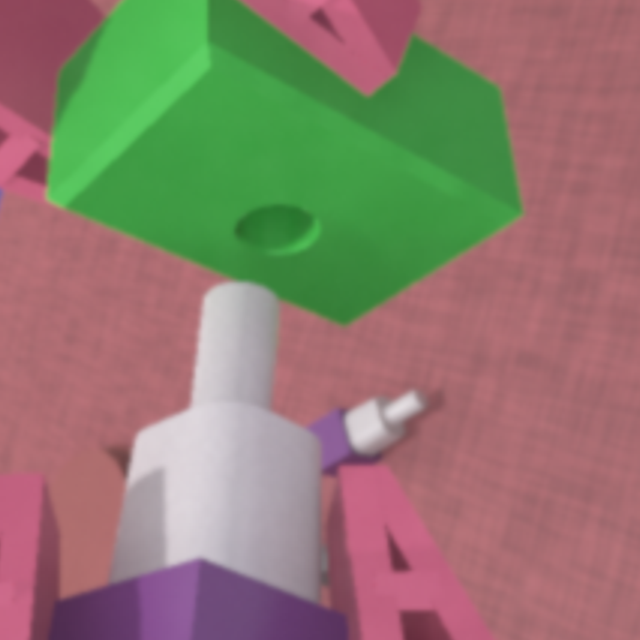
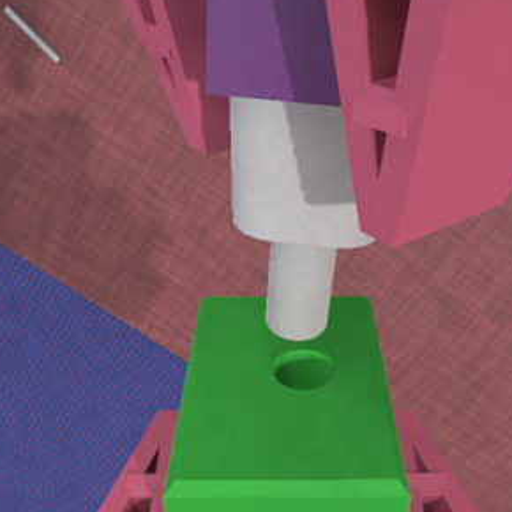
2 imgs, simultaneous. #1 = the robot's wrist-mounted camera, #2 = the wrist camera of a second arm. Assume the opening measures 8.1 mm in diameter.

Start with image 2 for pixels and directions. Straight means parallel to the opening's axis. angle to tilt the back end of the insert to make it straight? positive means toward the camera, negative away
-4°
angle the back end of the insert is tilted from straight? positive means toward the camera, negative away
+4°
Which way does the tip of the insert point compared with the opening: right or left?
Left
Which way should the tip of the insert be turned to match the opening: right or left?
Right
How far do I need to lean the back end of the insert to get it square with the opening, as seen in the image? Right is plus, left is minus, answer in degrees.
-4°
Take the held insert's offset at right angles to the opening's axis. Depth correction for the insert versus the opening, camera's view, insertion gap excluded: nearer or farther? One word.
farther
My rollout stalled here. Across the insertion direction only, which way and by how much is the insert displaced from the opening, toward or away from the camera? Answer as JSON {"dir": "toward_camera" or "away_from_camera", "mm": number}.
{"dir": "toward_camera", "mm": 5.9}
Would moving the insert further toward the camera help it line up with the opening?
No
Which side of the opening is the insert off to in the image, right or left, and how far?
Left, 1.1 mm
